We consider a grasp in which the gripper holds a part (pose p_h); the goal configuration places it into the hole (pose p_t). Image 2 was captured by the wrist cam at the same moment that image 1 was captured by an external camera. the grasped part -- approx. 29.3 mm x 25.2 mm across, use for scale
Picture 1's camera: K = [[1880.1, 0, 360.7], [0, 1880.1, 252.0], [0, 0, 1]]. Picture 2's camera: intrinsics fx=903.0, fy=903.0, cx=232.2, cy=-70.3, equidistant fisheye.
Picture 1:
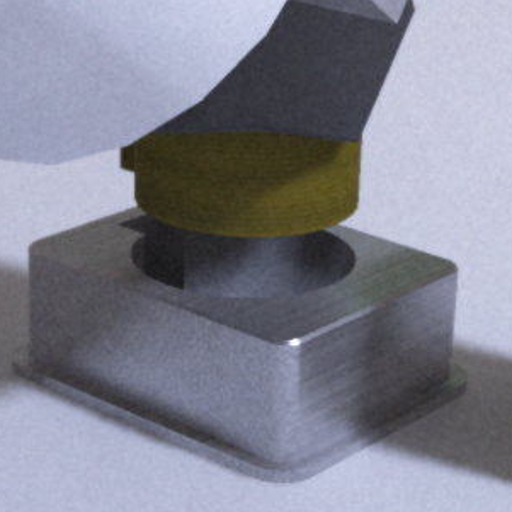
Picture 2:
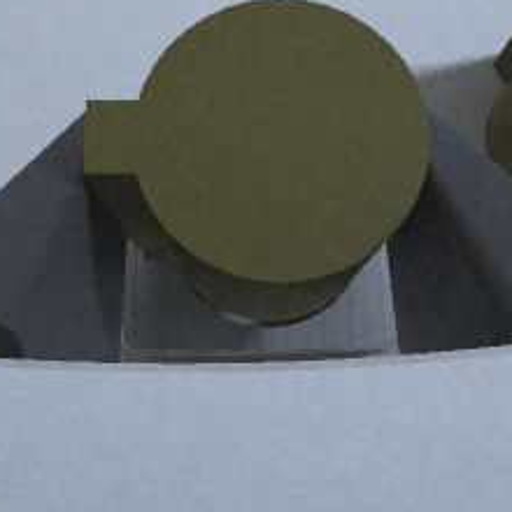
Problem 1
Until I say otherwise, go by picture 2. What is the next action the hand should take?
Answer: It's lined up and straight, so guide it straight in.
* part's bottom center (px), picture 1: [246, 197]
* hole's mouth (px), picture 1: [243, 254]
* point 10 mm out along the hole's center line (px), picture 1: [246, 171]
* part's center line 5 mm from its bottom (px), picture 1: [248, 154]
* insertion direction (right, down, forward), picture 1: [-0.05, 0.93, 0.36]
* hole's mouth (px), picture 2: [268, 233]
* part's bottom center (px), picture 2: [269, 223]
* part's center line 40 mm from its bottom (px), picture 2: [281, 137]
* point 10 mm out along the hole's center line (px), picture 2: [270, 220]
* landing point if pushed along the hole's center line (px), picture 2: [268, 232]
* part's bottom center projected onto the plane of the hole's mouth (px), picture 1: [244, 253]
